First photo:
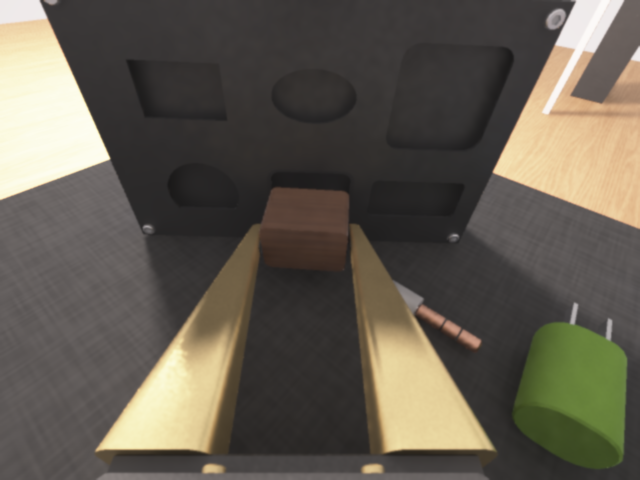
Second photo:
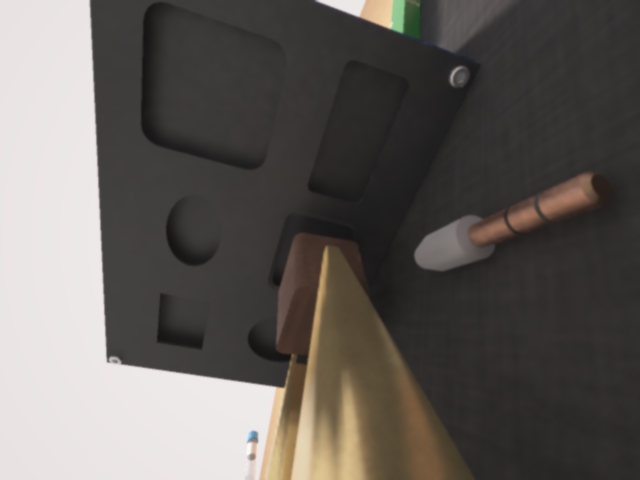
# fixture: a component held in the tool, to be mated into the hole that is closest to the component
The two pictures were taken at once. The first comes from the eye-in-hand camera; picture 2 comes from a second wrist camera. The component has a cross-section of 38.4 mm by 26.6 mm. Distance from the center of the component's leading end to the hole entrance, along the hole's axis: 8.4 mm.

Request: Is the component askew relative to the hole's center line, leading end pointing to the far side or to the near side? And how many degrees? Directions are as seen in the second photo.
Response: Near side, 6°
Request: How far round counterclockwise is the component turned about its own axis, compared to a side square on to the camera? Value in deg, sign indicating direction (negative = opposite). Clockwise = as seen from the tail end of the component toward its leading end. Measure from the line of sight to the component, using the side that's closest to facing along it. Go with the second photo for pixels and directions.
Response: -18
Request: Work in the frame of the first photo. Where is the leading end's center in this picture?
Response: x=310, y=209
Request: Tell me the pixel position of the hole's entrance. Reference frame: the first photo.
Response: x=310, y=196
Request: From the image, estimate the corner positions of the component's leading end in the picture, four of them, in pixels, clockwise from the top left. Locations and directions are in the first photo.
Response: x=270, y=187, x=349, y=191, x=346, y=230, x=275, y=226
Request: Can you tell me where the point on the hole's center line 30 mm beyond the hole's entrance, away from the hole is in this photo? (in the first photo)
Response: x=309, y=236
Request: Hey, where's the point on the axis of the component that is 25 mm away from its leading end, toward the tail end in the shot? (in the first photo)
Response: x=304, y=246
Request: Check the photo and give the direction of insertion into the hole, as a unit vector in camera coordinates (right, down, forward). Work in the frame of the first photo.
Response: [0.00, -0.69, 0.72]
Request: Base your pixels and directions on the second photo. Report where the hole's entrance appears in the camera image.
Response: x=311, y=259
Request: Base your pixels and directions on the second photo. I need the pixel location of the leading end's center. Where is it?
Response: x=316, y=271
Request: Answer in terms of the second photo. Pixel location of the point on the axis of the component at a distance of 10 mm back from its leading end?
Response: x=317, y=289
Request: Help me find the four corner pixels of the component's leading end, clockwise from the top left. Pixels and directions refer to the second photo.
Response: x=295, y=231, x=360, y=242, x=333, y=304, x=277, y=297
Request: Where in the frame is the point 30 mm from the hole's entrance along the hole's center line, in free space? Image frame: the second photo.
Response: x=313, y=307
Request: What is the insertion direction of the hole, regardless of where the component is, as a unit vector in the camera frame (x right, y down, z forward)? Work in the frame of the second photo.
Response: [-0.04, -0.53, 0.85]
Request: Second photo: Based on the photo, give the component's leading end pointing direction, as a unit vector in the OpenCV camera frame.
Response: [-0.06, -0.62, 0.78]
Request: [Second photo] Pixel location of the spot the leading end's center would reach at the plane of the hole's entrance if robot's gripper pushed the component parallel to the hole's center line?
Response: x=315, y=260
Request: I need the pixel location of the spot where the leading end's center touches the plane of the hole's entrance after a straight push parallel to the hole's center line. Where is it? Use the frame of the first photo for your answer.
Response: x=310, y=199
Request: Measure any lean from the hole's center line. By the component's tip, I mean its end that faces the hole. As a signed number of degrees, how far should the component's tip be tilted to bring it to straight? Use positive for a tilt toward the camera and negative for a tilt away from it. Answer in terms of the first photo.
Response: -3°
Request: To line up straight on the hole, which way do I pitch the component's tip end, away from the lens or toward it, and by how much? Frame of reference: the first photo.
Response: Away from the lens, 3°
